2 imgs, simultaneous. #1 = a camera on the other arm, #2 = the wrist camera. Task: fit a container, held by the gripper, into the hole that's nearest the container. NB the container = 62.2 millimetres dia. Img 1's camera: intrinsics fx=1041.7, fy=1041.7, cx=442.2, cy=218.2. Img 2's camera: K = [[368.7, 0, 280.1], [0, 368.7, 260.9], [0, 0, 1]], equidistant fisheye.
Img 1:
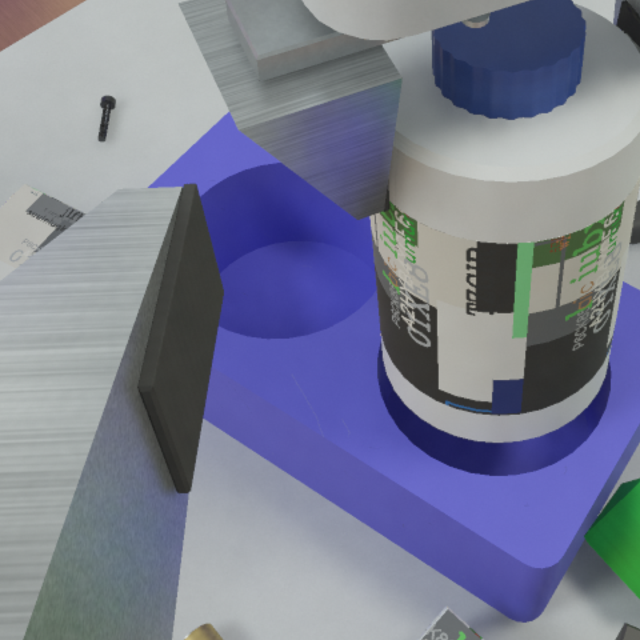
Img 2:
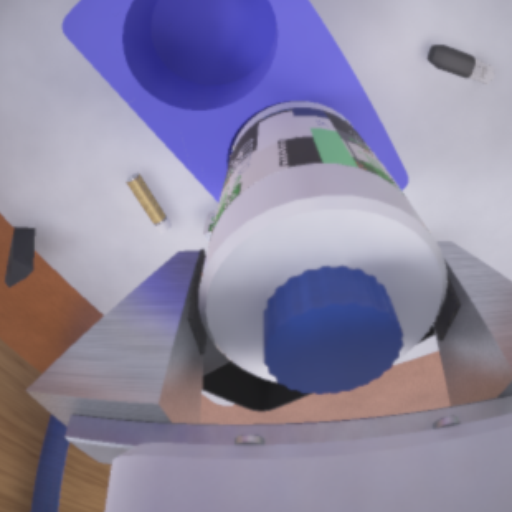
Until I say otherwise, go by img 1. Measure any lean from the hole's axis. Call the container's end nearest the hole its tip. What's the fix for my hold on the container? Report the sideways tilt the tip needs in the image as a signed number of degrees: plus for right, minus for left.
-3°
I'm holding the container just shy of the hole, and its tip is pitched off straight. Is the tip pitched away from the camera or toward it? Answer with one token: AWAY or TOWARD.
TOWARD
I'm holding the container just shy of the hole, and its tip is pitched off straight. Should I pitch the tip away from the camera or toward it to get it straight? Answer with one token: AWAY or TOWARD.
AWAY
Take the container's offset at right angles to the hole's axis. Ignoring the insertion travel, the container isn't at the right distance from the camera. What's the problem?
It's too far from the camera.
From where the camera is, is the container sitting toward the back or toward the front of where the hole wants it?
back
